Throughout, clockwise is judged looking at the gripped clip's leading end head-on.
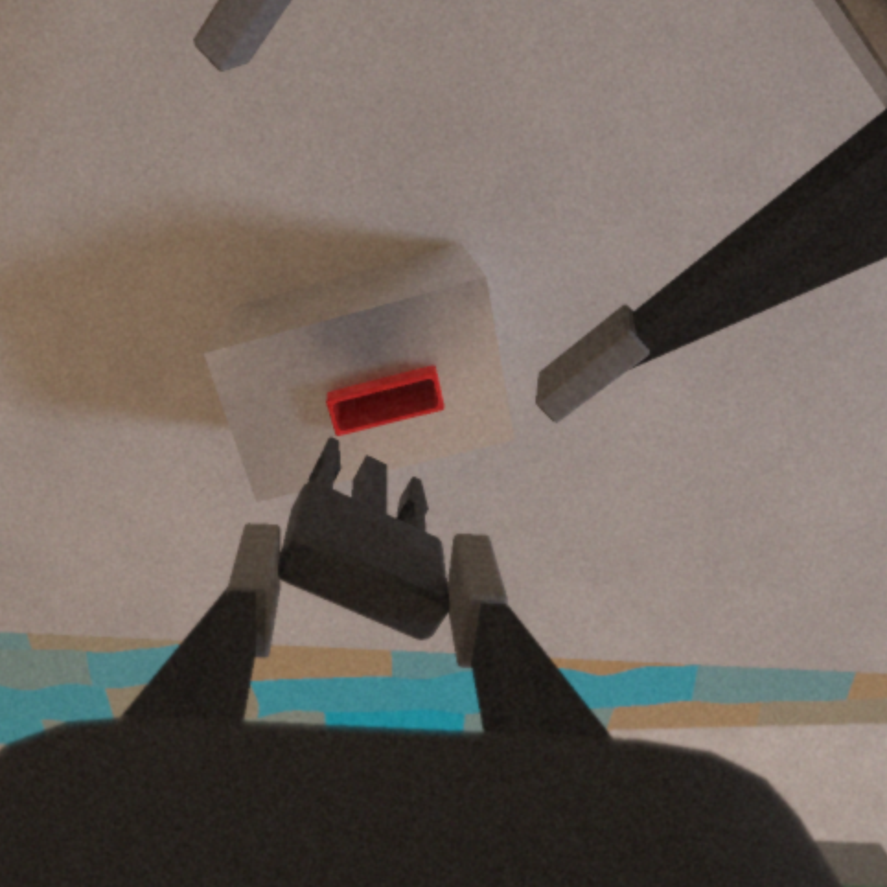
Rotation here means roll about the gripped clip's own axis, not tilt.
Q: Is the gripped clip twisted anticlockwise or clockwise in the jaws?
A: anticlockwise

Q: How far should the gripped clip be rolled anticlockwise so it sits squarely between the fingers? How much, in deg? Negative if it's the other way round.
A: -23
